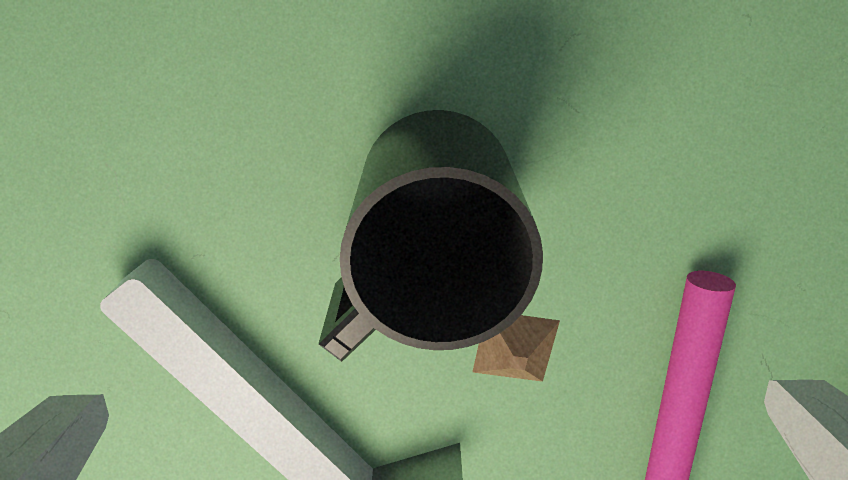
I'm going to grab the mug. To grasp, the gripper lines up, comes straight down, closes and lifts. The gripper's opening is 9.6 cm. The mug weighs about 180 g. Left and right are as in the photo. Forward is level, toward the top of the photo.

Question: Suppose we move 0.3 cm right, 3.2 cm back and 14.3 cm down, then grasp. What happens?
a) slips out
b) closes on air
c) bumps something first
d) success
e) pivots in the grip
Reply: d
